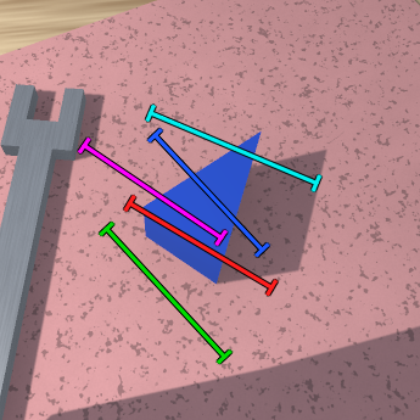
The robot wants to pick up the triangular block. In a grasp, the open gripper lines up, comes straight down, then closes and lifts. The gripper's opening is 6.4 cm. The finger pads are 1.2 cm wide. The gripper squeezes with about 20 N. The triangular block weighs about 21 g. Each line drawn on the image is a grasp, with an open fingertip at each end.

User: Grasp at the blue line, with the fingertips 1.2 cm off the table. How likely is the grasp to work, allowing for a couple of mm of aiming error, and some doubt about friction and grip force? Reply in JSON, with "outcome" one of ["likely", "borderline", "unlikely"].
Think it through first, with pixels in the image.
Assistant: Open fingertips: [155, 135] and [262, 249]
Way in: clear.
The fingers overlap it by 1.4 cm from their tips.
Width at the pads: 2.1 cm
Once gripped, the pads press on it about 20° from head-on.
Weight: about 21 g
Center of mass: [207, 212], 0.6 cm horizontally from the middle of where it's gripped
The pads can hold that.
Answer: {"outcome": "likely"}
